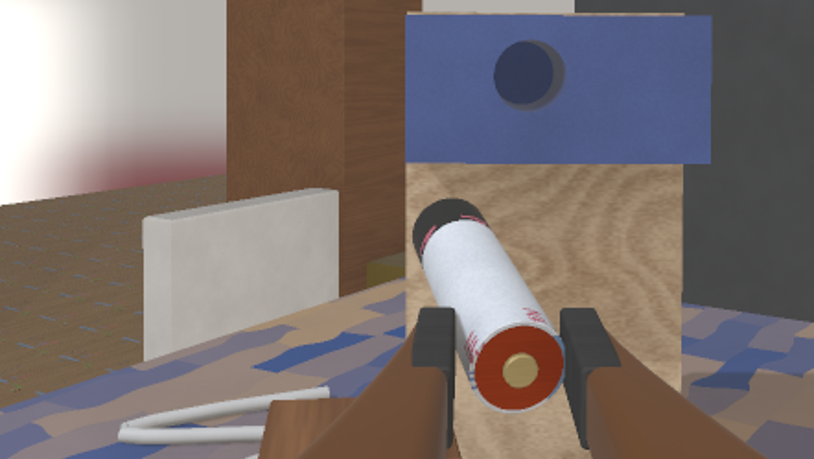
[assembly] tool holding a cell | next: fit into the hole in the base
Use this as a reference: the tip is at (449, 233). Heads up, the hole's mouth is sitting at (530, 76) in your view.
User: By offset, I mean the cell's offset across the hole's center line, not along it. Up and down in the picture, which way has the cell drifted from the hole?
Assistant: Down

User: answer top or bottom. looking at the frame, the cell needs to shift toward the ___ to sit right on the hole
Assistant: top

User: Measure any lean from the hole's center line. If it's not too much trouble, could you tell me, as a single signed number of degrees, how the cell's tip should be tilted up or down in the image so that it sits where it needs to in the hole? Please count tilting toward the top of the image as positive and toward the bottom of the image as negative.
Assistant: -11°

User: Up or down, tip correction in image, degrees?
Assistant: Down 11°

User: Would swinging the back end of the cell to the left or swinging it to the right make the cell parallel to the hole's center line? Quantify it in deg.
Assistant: left, 12°

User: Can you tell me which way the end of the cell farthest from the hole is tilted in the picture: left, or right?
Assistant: Right

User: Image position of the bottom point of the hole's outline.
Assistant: (530, 112)

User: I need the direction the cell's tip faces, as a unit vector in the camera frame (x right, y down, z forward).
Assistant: [-0.21, -0.22, 0.95]

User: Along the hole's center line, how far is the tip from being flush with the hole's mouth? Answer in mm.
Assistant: Unclear from nearly end-on: probably 1 to 27 mm. A look from the side would settle it.

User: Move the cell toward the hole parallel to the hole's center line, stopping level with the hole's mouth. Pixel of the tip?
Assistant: (450, 222)

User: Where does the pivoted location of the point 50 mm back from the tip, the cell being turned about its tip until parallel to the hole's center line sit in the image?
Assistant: (443, 282)
